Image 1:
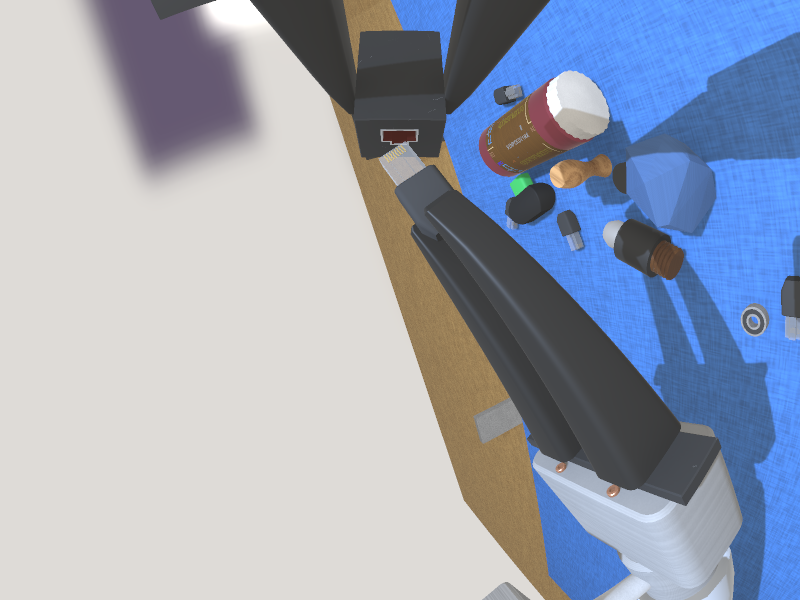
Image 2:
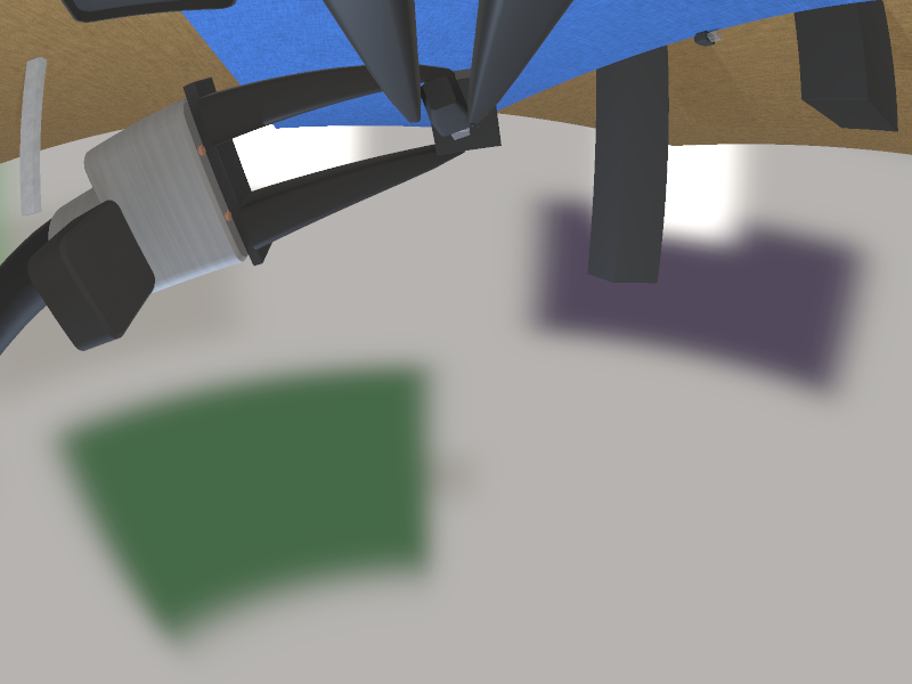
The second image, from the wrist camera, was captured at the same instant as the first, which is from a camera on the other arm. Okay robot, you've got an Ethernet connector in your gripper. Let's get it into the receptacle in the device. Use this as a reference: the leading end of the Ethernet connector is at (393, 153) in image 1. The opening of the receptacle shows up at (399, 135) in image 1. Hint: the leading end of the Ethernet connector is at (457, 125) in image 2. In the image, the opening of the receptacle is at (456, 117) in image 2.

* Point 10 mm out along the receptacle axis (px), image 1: (399, 158)
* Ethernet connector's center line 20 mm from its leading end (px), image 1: (424, 193)
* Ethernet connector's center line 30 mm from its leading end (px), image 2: (442, 99)
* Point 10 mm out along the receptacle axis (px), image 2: (457, 121)
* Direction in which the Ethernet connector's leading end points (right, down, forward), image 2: [0.17, -0.19, 0.97]
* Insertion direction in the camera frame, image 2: [-0.03, -0.66, 0.75]
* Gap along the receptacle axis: 7.9 mm
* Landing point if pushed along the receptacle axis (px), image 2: (457, 121)
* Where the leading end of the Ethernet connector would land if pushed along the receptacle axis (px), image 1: (393, 135)
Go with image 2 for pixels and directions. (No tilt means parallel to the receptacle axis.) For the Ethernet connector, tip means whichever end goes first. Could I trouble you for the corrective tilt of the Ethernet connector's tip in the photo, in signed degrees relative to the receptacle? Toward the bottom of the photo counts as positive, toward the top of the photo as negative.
-30°
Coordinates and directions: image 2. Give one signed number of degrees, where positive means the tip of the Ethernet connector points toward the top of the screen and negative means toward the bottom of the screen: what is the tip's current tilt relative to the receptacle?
-30
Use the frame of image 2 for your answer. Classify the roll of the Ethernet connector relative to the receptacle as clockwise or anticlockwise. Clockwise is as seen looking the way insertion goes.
Anticlockwise
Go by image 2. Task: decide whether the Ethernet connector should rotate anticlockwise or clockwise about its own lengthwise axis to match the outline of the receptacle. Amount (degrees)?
Clockwise, 12 degrees
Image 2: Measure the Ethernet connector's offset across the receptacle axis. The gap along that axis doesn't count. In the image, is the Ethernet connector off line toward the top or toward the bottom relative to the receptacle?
Toward the bottom
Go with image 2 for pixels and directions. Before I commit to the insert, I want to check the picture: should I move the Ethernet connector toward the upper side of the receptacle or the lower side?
Move it toward the upper side in the picture.
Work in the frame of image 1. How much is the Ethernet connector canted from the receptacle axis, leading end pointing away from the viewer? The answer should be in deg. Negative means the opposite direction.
8
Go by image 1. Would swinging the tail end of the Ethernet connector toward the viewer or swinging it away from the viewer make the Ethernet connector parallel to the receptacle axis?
Away
